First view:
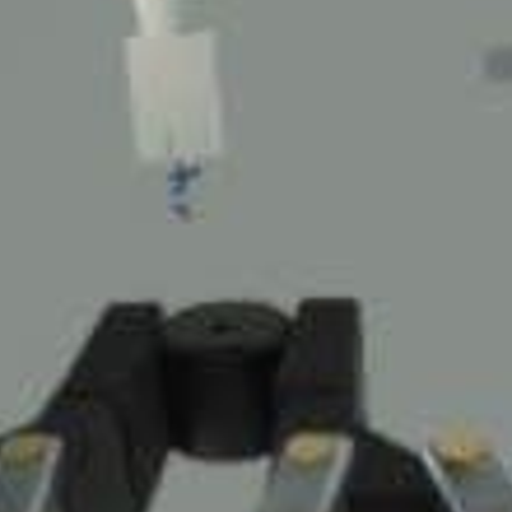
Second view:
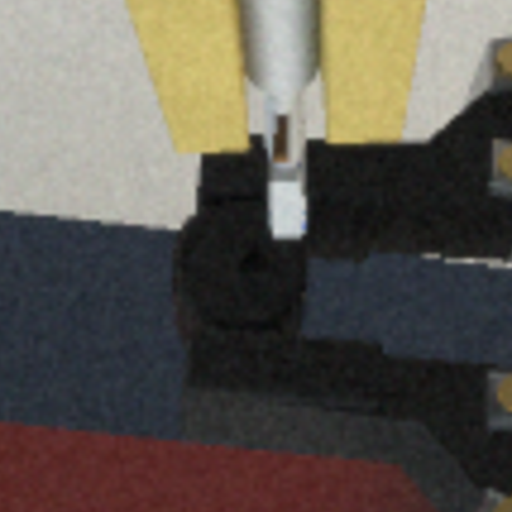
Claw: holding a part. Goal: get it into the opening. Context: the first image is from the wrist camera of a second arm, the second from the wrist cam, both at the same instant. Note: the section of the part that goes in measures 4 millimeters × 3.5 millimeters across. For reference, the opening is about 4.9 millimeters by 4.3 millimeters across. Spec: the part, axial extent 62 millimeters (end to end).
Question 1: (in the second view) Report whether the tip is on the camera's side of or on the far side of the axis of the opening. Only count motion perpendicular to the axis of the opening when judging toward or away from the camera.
Camera's side
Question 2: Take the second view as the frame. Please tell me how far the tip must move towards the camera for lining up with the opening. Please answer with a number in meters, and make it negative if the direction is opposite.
-0.0019
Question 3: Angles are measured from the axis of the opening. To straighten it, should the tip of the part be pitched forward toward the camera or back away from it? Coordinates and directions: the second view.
The tip should be pitched forward toward the camera.
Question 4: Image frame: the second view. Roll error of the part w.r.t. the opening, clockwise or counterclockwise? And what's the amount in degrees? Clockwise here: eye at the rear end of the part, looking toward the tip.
Can't tell exactly from this view: somewhere between 7.0° clockwise and 29.0° counterclockwise. I'd look again from closer, or from another side.
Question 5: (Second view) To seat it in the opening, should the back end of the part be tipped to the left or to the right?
right
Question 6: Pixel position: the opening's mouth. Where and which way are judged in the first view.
(221, 328)
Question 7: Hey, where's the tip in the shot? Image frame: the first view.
(187, 218)
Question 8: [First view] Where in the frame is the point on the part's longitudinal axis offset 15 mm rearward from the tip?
(174, 94)
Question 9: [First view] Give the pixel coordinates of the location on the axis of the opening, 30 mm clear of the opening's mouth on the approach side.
(199, 95)
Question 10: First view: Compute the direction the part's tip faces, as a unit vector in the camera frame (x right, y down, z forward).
[0.04, 0.92, 0.39]
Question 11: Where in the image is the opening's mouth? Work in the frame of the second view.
(256, 260)
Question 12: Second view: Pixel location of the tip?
(289, 223)
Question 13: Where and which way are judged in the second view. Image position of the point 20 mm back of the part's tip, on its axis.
(286, 148)
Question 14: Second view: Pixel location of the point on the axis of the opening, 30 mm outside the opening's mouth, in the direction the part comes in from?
(263, 149)
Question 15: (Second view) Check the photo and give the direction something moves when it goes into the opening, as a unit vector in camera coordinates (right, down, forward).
[0.02, 0.37, 0.93]
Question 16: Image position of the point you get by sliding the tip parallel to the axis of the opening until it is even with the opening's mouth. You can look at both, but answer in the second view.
(284, 277)
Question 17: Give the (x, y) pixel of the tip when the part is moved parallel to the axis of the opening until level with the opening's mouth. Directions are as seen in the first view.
(200, 339)
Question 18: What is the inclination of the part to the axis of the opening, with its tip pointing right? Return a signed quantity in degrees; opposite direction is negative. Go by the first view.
0.8
